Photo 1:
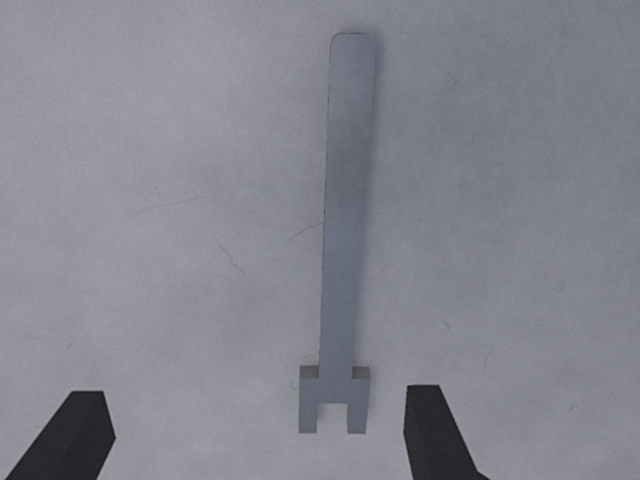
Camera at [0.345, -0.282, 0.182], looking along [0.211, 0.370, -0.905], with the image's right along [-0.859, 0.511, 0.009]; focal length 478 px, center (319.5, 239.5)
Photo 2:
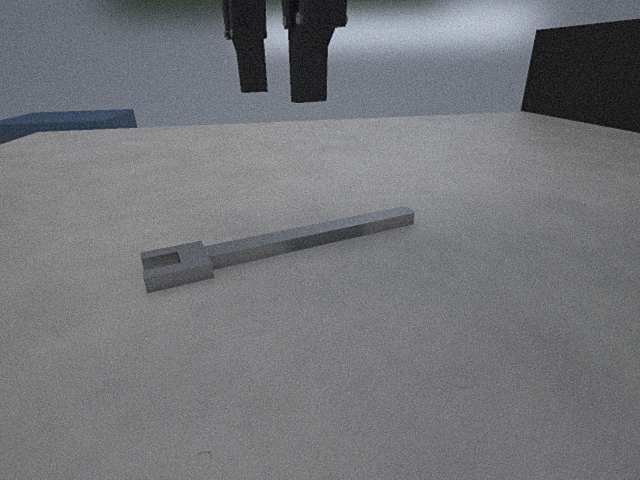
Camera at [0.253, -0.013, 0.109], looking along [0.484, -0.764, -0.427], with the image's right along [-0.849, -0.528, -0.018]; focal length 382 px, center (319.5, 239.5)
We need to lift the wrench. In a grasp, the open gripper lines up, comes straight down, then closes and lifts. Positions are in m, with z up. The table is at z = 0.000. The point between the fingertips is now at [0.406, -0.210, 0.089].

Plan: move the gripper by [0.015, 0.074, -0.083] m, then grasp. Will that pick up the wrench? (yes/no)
no
